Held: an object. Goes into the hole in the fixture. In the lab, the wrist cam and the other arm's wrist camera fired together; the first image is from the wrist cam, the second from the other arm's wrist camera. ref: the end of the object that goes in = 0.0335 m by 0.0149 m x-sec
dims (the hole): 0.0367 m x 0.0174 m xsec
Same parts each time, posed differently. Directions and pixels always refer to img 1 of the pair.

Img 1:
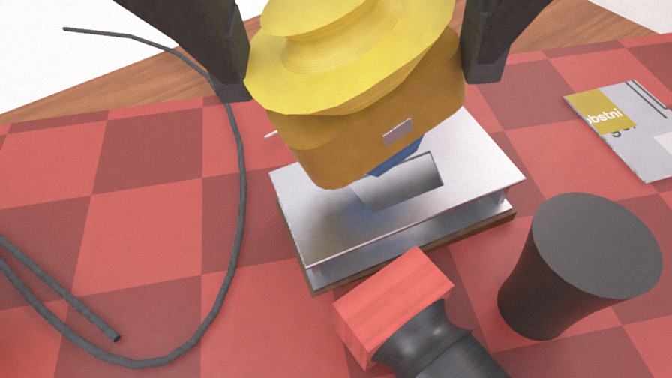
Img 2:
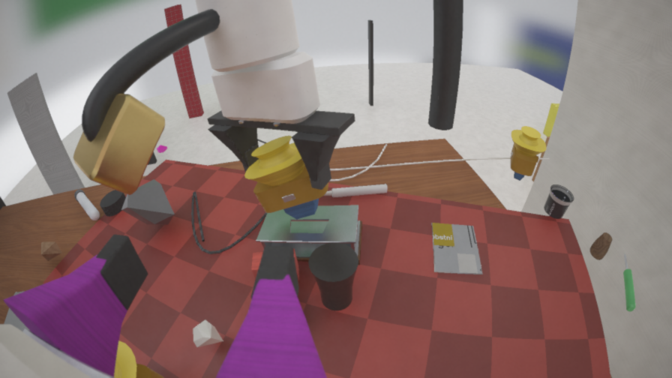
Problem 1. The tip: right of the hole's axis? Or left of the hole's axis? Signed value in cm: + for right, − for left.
-0.34

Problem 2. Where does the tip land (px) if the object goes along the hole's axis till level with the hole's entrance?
(390, 172)

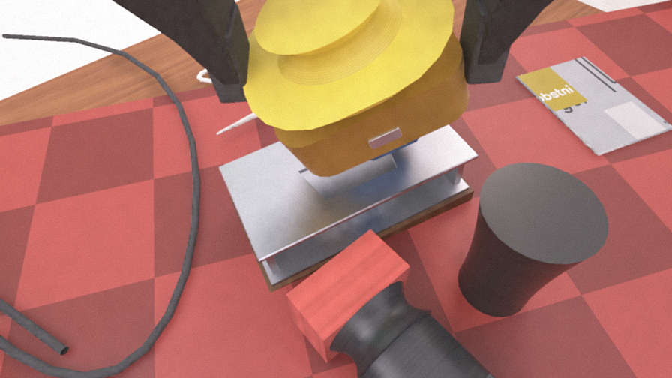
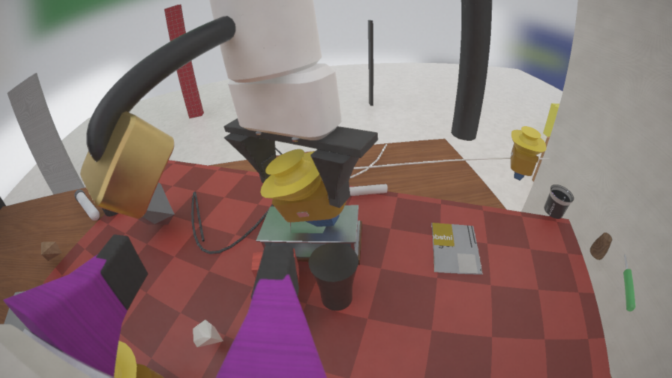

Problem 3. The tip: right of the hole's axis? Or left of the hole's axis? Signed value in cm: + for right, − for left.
+1.51

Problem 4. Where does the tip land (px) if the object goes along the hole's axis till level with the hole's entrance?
(391, 147)
